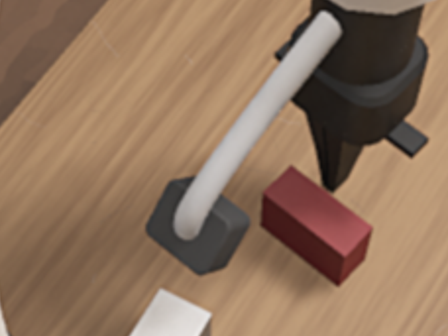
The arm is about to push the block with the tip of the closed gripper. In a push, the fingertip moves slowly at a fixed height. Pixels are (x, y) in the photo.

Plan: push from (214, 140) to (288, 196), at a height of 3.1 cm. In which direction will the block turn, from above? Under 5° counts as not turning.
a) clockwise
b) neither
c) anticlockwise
b

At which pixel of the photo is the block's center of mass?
(314, 226)
